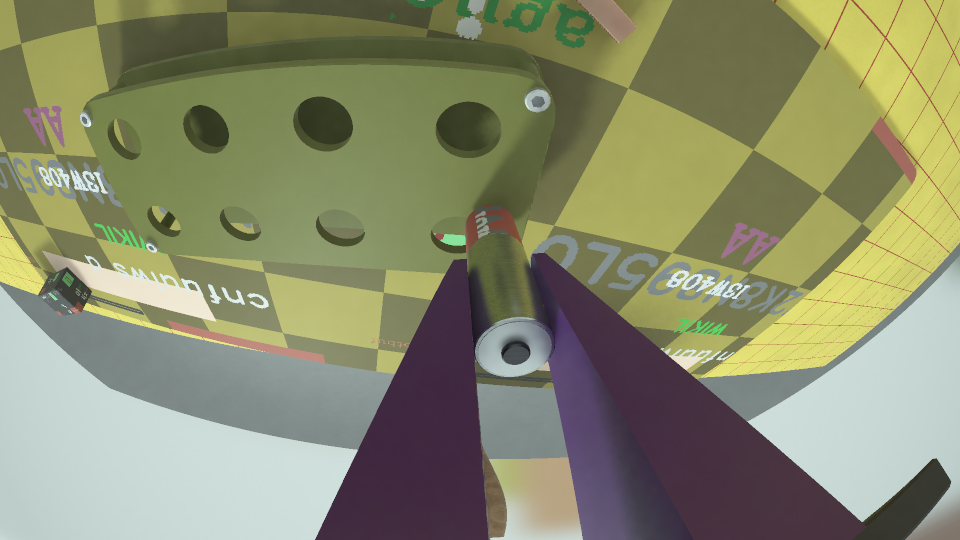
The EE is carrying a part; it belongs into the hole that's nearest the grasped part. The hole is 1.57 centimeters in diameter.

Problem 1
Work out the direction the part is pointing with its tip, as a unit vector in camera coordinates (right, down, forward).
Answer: [-0.06, -0.51, 0.86]
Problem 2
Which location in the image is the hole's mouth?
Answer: [456, 236]
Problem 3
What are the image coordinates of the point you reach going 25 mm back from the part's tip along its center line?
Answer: [499, 274]
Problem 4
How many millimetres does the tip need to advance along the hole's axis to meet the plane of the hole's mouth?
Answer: 2.3 mm
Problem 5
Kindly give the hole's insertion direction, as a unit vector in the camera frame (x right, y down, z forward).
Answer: [-0.01, -0.77, 0.64]
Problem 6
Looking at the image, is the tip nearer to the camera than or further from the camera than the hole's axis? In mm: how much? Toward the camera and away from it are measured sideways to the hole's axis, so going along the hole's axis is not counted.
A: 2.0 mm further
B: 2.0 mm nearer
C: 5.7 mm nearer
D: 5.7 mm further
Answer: C
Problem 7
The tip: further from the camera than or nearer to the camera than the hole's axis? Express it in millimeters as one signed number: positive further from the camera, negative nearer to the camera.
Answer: -5.7
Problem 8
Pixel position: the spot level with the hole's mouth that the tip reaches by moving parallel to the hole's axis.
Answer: [489, 222]
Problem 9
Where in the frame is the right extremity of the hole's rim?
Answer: [483, 235]
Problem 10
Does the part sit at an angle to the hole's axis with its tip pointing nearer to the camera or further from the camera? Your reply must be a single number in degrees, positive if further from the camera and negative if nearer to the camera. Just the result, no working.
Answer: 19
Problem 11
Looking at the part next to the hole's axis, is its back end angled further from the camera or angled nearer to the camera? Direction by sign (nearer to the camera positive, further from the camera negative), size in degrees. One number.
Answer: 19
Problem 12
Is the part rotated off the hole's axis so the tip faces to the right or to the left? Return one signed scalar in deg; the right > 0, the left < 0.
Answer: -3
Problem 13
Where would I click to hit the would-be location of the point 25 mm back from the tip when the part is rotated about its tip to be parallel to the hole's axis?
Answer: [493, 300]
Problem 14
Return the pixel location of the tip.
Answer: [489, 227]
